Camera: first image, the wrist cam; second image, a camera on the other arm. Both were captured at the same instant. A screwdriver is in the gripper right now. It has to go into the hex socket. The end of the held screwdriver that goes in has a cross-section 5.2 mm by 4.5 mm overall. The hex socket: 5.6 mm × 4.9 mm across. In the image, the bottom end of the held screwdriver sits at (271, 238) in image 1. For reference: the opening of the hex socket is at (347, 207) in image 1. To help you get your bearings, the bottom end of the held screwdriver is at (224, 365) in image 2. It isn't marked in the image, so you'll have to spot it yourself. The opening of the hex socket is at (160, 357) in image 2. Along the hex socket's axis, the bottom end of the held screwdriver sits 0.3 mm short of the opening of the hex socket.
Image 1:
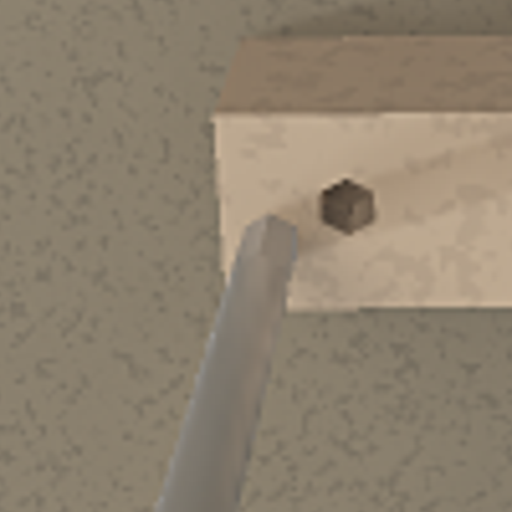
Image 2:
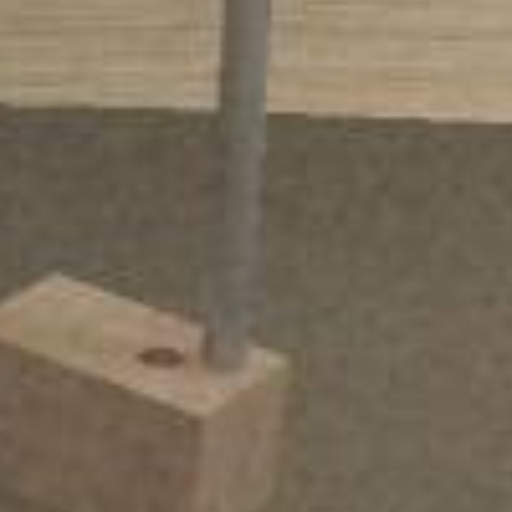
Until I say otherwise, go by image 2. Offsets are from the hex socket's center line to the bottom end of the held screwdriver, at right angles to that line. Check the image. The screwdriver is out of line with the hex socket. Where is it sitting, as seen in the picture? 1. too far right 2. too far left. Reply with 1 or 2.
1

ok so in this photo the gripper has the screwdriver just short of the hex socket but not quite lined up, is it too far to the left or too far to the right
too far to the right

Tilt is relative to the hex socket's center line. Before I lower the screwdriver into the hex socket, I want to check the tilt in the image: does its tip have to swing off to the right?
No

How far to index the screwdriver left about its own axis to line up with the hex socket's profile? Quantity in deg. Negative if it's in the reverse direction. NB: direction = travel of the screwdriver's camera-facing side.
0.0

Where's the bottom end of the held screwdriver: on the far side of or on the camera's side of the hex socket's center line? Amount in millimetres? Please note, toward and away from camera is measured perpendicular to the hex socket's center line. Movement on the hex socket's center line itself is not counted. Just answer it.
camera's side, 1 mm

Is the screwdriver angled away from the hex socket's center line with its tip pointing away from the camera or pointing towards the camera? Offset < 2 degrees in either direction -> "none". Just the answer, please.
away

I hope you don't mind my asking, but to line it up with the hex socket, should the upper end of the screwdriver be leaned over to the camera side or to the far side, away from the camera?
Far side
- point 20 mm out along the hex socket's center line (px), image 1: (328, 319)
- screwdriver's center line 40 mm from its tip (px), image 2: (244, 42)
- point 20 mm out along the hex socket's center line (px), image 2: (176, 197)
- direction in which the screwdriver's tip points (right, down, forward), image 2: [0.04, 0.82, 0.58]
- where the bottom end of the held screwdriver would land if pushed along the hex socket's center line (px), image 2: (223, 368)
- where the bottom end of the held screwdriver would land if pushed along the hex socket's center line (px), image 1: (272, 237)

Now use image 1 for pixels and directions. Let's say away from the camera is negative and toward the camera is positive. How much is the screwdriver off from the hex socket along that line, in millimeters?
-4 mm

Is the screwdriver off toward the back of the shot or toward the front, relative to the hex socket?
Toward the back
